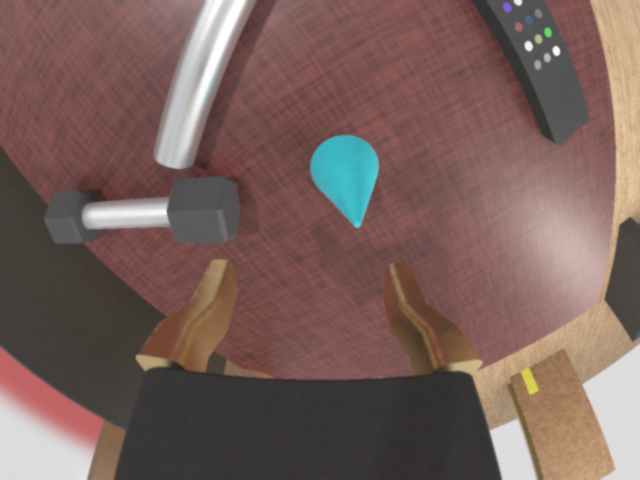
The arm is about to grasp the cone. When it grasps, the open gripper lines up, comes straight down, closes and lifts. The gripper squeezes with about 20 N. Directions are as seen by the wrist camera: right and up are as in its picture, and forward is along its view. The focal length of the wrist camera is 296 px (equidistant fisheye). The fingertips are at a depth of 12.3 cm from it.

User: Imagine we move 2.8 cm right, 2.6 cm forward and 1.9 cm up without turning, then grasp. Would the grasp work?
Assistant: No
